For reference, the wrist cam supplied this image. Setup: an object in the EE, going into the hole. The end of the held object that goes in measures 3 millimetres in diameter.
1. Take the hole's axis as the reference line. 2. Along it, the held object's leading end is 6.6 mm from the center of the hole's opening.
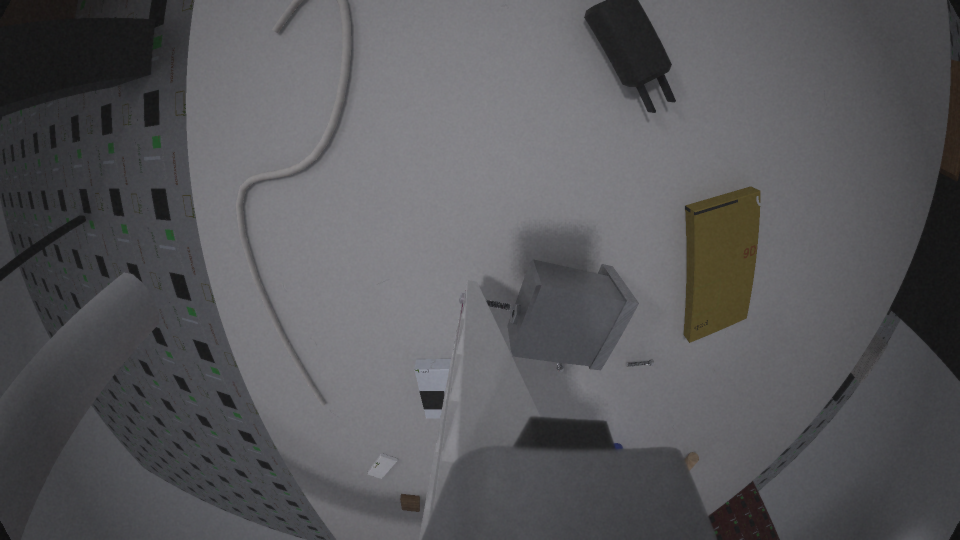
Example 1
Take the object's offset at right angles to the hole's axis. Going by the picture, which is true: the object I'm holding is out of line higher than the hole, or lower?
higher

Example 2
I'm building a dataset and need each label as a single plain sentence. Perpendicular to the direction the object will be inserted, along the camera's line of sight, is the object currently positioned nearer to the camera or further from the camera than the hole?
It is positioned nearer to the camera.

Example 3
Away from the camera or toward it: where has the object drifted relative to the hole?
Toward it

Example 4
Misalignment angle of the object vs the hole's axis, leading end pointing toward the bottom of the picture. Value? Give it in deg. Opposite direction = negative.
0
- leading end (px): [509, 307]
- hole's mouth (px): [512, 313]
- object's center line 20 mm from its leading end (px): [465, 298]
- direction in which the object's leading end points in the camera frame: [0.97, 0.20, 0.13]
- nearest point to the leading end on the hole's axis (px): [500, 311]
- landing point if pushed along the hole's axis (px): [524, 309]
